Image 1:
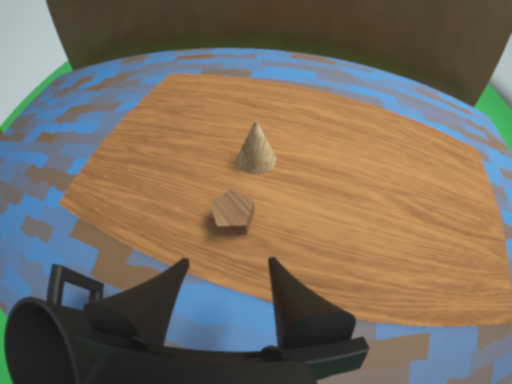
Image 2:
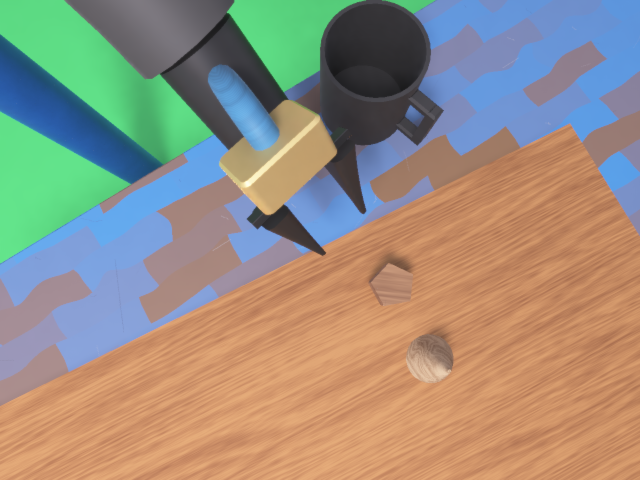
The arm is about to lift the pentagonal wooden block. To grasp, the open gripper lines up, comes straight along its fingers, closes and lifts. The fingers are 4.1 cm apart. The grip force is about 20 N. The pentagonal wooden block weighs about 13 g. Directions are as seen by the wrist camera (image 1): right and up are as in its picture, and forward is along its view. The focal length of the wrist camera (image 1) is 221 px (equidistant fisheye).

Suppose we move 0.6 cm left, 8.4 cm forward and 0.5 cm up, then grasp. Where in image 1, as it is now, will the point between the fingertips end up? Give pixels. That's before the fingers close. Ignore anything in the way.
(232, 226)

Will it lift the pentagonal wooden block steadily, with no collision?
Yes.
